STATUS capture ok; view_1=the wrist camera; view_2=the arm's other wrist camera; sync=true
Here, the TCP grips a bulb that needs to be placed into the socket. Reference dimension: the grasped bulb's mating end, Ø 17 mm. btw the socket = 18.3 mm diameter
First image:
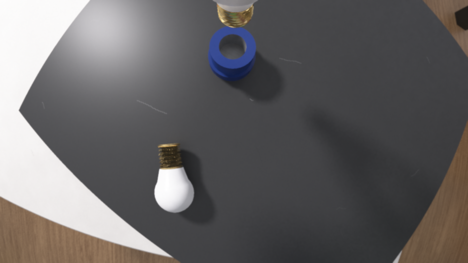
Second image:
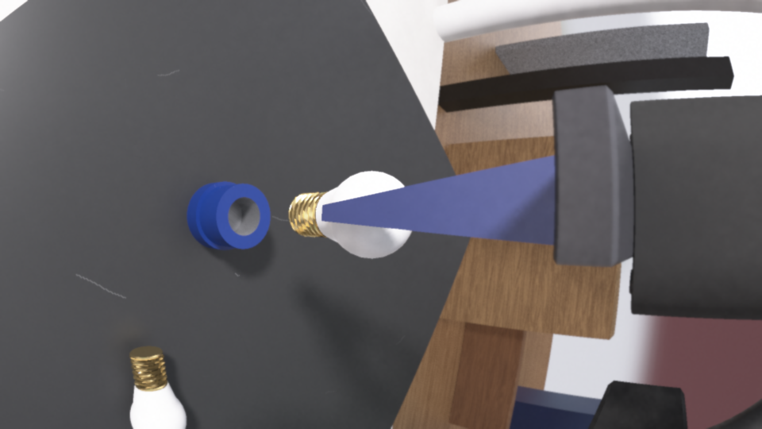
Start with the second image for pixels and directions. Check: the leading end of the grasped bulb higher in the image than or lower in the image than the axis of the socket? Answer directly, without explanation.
Higher
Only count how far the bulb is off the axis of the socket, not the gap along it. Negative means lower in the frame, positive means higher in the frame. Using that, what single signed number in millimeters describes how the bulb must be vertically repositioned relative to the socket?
-1.1 mm
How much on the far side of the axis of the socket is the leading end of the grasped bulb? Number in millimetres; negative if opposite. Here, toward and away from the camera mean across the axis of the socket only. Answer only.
0.0
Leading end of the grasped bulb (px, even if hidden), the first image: (235, 13)
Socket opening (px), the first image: (232, 46)
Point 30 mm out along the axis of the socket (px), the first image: (234, 27)
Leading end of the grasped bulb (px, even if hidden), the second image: (304, 214)
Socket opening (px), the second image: (244, 216)
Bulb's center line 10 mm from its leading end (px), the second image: (321, 214)
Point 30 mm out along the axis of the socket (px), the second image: (282, 217)
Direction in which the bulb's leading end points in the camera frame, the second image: [-0.76, 0.00, 0.65]
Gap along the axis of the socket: 44.1 mm
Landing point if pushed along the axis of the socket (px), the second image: (244, 213)
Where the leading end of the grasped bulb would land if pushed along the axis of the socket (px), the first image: (232, 44)
